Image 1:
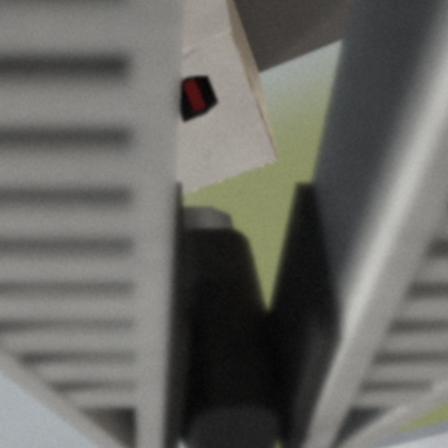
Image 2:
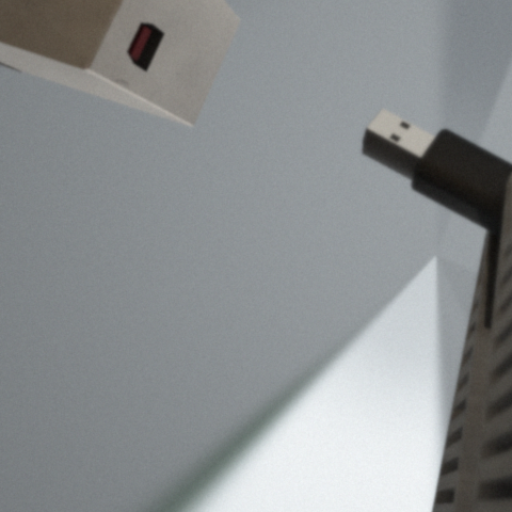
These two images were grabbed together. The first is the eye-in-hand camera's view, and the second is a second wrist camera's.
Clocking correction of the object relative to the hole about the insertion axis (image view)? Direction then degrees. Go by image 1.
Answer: CCW 24 deg
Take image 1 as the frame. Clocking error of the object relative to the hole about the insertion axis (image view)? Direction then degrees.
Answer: CW 24 deg
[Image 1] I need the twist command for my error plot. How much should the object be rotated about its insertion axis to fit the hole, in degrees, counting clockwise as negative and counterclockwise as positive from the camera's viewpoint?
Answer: 24°
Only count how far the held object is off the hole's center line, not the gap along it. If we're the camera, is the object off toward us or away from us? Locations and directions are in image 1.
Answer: toward us
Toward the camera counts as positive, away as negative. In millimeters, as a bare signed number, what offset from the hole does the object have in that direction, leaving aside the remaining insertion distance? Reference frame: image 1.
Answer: 1.2
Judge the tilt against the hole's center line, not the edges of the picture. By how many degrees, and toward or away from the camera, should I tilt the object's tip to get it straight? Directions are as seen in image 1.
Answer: 12 degrees, toward the camera.
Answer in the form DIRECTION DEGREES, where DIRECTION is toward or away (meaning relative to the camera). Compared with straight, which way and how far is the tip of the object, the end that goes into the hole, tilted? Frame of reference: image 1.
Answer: away 12
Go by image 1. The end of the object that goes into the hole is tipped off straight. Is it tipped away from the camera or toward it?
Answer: away
